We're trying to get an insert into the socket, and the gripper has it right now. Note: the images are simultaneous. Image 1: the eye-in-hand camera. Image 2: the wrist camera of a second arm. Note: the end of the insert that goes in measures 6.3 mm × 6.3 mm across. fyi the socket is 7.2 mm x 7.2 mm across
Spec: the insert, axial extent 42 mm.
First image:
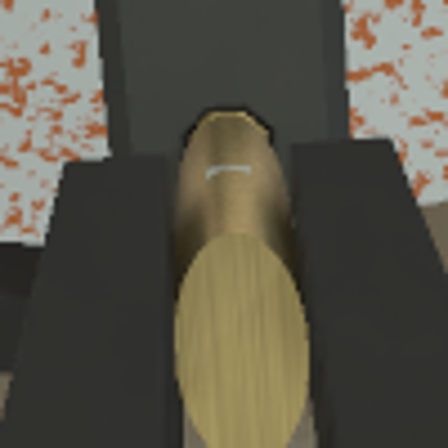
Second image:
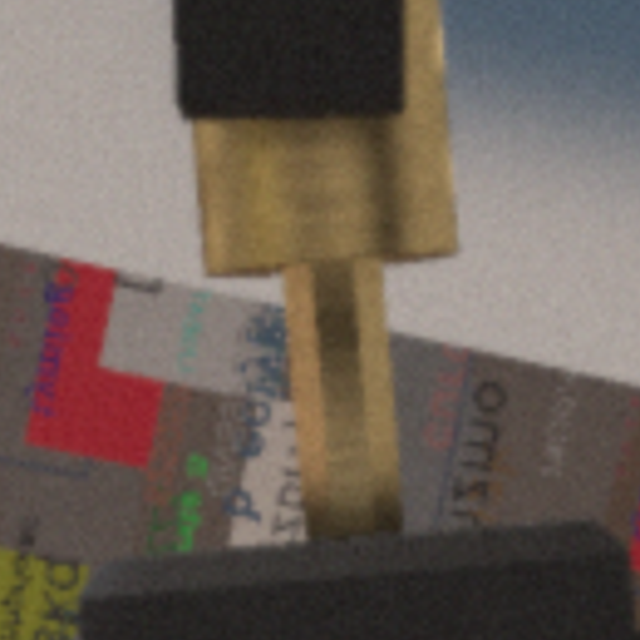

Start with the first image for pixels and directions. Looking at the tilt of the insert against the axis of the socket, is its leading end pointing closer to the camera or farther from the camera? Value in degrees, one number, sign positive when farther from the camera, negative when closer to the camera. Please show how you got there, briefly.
If it were straight, the insert would be seen about 18° from end-on
It's seen about 18° from end-on
Its tail end leans 18 - 18 = 0°
Answer: 0
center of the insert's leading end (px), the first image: (228, 147)
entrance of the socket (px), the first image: (228, 151)
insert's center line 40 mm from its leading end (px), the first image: (241, 339)
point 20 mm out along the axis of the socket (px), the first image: (235, 235)
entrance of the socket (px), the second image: (360, 537)
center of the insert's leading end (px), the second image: (354, 535)
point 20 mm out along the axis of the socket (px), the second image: (333, 218)
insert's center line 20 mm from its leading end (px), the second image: (327, 216)
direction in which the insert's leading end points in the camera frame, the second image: [0.09, 0.99, 0.07]
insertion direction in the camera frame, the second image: [0.09, 0.99, 0.07]
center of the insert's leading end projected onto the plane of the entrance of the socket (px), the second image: (354, 538)
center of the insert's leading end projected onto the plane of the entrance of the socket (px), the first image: (228, 146)
